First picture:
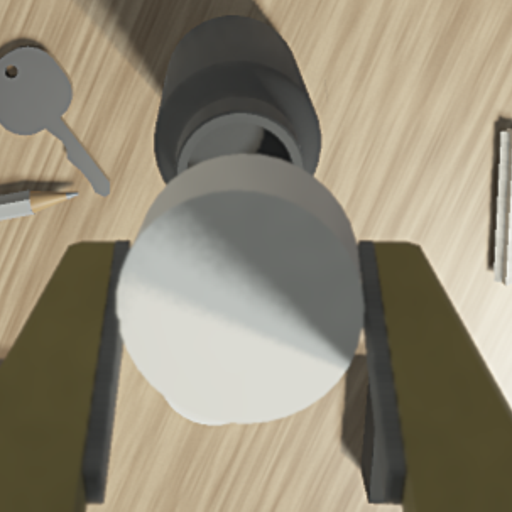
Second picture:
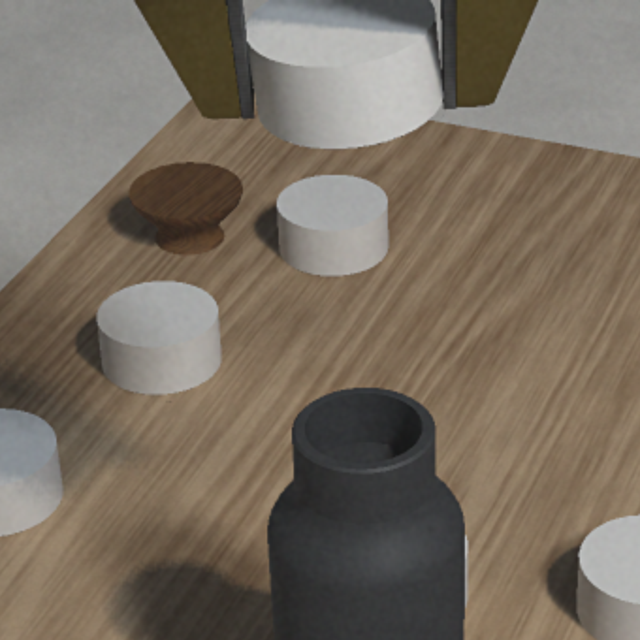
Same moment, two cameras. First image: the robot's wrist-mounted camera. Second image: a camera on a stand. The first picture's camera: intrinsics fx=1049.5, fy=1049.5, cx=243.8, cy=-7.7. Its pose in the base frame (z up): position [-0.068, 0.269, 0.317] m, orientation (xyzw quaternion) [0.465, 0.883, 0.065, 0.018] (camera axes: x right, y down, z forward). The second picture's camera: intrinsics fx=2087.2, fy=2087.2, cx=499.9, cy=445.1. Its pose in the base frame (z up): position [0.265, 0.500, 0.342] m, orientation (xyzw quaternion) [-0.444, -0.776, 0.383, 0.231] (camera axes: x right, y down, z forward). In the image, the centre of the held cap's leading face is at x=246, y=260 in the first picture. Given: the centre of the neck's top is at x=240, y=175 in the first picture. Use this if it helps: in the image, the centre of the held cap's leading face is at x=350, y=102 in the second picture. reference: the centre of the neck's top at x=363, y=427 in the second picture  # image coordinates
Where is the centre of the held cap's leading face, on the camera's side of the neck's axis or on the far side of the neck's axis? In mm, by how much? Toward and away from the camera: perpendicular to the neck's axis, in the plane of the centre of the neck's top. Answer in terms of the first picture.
Camera's side, 8 mm
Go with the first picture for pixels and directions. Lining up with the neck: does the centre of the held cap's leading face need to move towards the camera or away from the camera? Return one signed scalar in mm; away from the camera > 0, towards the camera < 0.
8
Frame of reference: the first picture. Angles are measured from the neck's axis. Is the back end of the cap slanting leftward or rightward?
It slants leftward.
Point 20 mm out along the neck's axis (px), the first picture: x=242, y=205
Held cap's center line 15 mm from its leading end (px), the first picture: x=240, y=304
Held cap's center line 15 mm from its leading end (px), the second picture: x=340, y=28
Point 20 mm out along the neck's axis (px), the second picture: x=361, y=344
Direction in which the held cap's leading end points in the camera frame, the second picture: [0.07, 0.78, 0.62]
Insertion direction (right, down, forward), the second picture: [-0.02, 0.80, 0.60]
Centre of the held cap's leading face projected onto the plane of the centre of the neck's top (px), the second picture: x=359, y=404
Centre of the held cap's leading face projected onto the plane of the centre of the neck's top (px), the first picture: x=237, y=140
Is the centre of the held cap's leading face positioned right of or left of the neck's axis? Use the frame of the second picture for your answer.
Left
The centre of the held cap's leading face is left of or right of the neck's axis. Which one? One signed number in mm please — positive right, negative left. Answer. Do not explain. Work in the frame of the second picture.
-1
